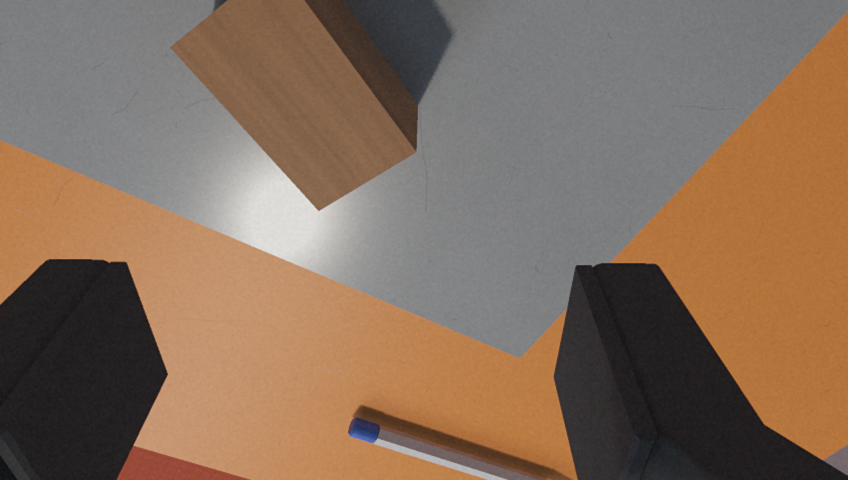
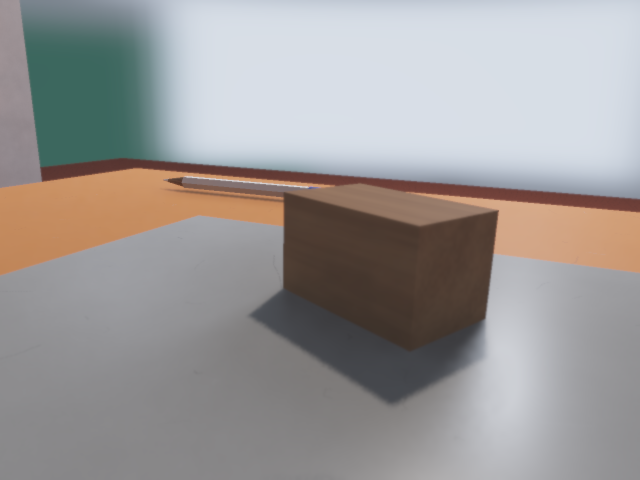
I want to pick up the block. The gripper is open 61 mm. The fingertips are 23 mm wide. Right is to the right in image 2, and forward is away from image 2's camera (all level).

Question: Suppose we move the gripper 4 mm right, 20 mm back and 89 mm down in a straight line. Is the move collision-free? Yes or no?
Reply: Yes
